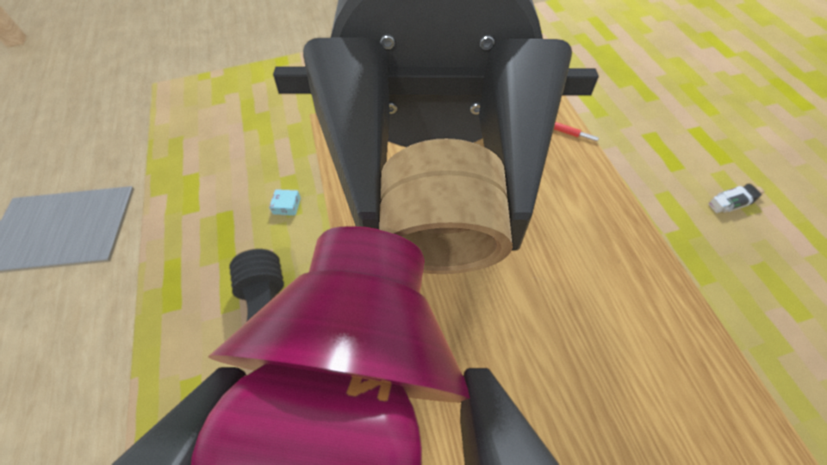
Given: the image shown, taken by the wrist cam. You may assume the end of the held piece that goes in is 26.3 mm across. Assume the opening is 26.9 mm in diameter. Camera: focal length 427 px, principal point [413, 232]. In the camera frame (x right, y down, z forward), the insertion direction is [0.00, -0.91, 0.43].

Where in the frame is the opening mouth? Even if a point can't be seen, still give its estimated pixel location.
[444, 251]
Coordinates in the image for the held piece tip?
[371, 248]
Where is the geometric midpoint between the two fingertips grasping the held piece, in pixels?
[356, 393]
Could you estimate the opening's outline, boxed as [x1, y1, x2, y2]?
[393, 229, 497, 269]
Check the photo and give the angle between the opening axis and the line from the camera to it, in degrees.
67
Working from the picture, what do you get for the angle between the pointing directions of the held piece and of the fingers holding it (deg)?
38
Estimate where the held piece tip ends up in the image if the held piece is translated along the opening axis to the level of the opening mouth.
[372, 241]
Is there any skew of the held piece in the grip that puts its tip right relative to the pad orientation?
yes
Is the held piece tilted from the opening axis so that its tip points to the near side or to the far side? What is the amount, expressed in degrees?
1° to the near side
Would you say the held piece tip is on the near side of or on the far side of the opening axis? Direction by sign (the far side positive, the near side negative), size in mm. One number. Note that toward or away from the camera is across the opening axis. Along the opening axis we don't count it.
-6.7
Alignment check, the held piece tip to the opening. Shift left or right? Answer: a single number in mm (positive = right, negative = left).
18.3
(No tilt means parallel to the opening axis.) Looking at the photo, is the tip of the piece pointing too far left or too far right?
It's pointing too far right.
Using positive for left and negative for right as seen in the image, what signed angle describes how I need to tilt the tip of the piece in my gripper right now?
8°
